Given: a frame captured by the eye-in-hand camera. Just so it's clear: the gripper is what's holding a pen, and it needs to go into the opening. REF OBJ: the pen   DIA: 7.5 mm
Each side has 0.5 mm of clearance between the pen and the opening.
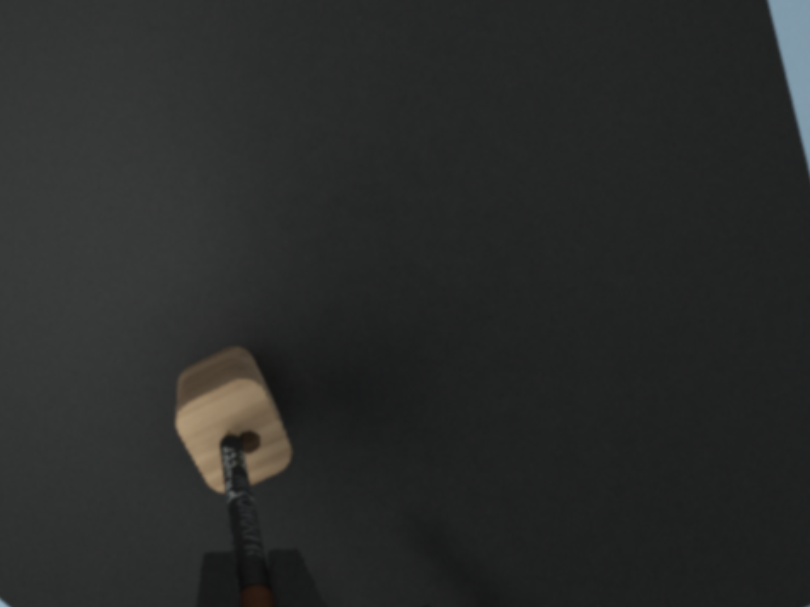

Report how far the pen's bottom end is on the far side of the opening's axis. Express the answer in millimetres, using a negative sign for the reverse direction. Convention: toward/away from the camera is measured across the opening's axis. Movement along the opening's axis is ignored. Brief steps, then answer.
Leading end at x=228, y=430, opening at x=248, y=442
Gap along the axis ≈ 0.1 mm
Pushed straight in, it lands at x=228, y=430
Its miss has a component of 15.5 px to the near side
Scale that way ≈ 2.62 px/mm
Offset = 15.5 / 2.62 = 5.9 mm
So: -5.9
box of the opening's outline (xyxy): [236, 431, 261, 453]
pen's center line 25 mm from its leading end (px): x=233, y=462
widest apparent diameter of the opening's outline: 24 px
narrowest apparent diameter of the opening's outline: 22 px
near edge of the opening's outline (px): x=246, y=431
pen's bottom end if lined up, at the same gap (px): x=248, y=442
